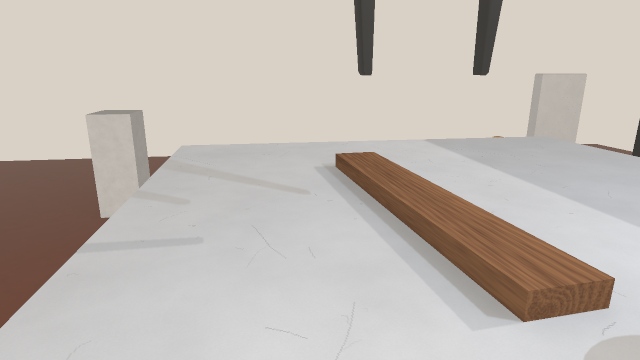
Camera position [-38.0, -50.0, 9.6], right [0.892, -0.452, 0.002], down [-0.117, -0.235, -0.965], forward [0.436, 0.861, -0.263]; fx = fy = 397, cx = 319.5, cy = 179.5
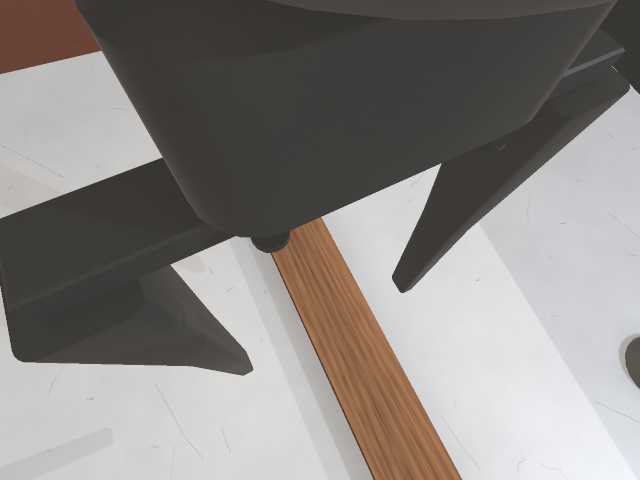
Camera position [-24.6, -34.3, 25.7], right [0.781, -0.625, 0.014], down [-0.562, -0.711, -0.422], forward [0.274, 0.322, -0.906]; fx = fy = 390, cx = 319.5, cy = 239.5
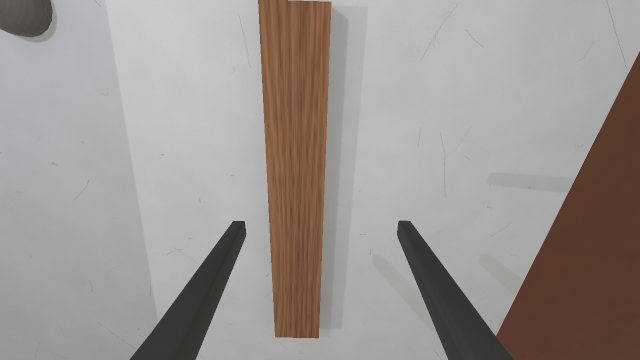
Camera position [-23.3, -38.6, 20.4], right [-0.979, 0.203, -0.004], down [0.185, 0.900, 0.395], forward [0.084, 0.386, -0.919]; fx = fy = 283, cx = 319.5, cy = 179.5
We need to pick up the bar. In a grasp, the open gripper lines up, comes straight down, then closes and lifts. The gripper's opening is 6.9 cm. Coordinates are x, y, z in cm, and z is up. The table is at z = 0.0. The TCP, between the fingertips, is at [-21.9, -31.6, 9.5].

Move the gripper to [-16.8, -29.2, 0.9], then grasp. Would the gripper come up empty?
Yes
